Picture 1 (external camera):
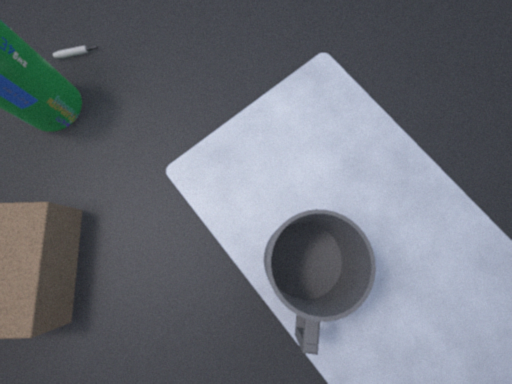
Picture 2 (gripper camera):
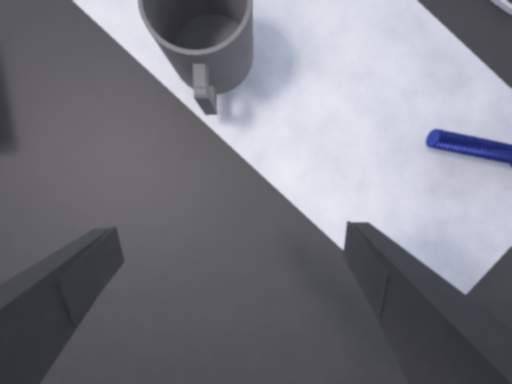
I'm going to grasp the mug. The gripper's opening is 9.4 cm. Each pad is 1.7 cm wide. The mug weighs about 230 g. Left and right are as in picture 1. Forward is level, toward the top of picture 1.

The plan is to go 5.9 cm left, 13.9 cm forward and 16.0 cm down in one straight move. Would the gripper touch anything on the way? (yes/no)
yes
